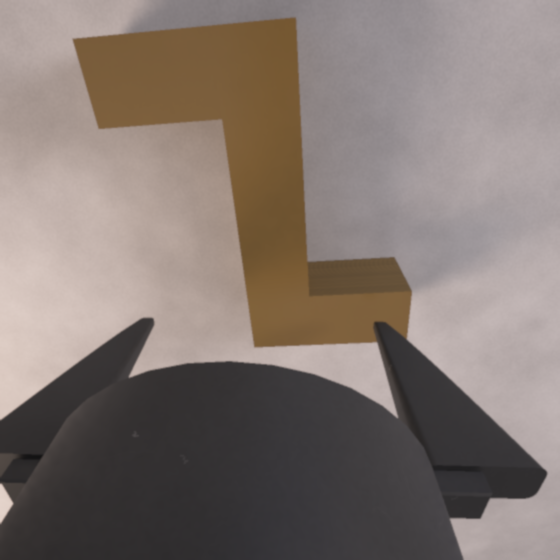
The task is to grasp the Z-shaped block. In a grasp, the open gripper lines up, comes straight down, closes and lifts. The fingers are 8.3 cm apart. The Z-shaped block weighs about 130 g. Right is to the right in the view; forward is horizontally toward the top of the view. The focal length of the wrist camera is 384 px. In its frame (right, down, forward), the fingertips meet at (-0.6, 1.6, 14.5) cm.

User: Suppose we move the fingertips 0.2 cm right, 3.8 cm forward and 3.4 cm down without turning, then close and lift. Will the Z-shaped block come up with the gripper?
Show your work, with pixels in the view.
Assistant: Open fingertips: (170, 197) and (374, 198)
Their height above the table: 0.7 cm
Way in: clear.
The fingers overlap it by 2.3 cm from their tips.
Width at the pads: 2.4 cm
Once gripped, the pads press on it about 5° from head-on.
Weight: about 130 g
Center of mass: (272, 204), 0.1 cm horizontally from the middle of where it's gripped
The pads can hold that.
Answer: Yes

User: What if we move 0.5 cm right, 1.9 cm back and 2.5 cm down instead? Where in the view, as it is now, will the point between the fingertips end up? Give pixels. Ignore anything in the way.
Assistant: (277, 325)

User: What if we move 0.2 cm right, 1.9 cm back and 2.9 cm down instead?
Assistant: (272, 319)
